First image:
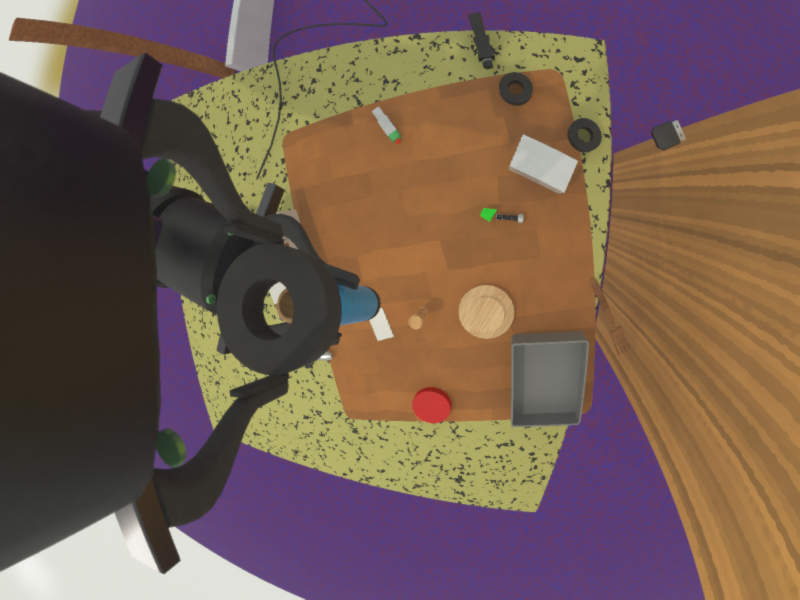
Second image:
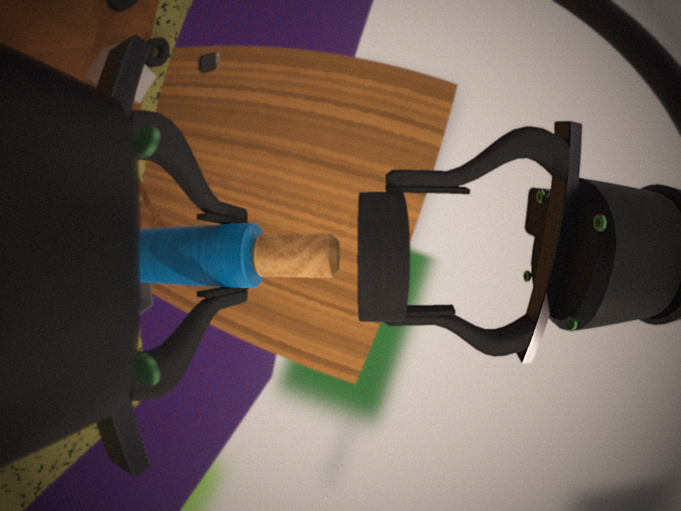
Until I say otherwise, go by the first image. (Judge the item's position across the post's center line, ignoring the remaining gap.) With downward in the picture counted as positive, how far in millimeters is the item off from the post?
+1.2 mm
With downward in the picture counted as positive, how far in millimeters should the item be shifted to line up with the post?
-1.2 mm
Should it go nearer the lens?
No
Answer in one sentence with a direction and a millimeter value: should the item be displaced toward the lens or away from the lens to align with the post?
It should be displaced 1.9 mm away from the lens.
